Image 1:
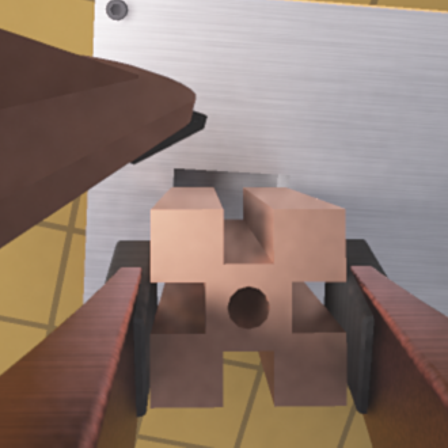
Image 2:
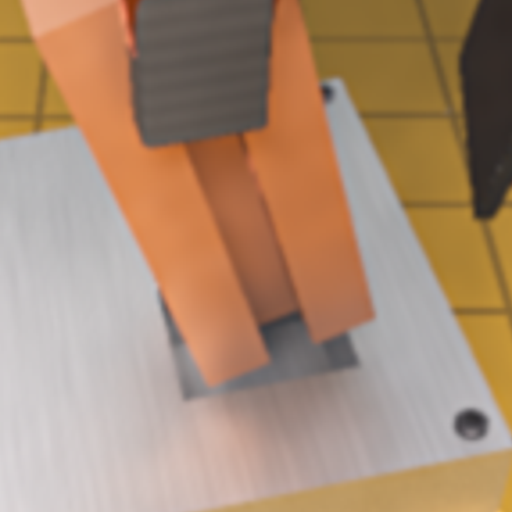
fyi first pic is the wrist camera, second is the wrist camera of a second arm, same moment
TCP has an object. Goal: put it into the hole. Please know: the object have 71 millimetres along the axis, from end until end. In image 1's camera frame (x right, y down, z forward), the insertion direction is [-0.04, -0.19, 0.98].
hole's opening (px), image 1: (227, 227)
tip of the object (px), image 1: (228, 244)
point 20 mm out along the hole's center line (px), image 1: (232, 254)
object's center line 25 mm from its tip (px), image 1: (233, 259)
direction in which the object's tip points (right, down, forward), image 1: [-0.03, 0.04, 1.00]
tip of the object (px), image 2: (265, 291)
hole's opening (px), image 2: (252, 319)
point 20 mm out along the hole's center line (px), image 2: (248, 235)
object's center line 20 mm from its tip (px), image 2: (236, 212)
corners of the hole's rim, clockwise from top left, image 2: (153, 276), (314, 245), (361, 366), (183, 401)
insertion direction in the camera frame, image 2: [0.08, 0.61, 0.79]
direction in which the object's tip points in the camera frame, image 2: [0.29, 0.53, 0.80]
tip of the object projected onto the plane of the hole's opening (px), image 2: (266, 316)
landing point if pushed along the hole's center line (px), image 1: (226, 236)

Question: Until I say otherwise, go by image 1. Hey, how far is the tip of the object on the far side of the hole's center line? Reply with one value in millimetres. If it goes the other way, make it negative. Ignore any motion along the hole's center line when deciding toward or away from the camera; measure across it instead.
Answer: 2.4

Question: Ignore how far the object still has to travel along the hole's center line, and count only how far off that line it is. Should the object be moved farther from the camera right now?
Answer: No

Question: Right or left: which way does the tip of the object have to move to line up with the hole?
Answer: right

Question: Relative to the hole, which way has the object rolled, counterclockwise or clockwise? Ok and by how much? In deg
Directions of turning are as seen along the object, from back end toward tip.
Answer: counterclockwise, 4°

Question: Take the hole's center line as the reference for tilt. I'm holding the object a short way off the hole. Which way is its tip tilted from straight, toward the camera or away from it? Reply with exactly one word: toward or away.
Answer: away

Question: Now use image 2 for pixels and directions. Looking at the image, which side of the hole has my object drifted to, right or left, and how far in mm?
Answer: Right, 2.5 mm

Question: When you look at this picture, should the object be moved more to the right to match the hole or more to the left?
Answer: left
